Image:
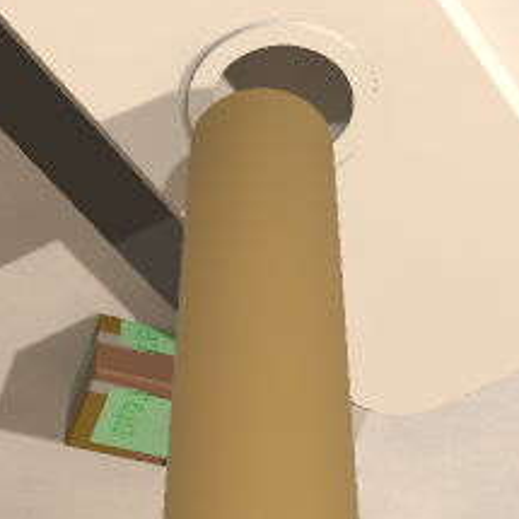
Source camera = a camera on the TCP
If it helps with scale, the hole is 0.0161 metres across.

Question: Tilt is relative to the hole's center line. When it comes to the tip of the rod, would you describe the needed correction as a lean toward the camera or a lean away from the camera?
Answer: Toward

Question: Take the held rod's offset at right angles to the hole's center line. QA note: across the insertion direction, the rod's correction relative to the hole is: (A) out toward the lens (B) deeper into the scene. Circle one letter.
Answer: A

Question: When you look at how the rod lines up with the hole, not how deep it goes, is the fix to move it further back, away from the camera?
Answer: No

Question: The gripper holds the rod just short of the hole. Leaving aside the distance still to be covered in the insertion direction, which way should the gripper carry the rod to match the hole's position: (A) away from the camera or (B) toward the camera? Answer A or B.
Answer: B

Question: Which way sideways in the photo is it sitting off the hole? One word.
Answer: left

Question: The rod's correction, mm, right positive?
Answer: 2.5 mm
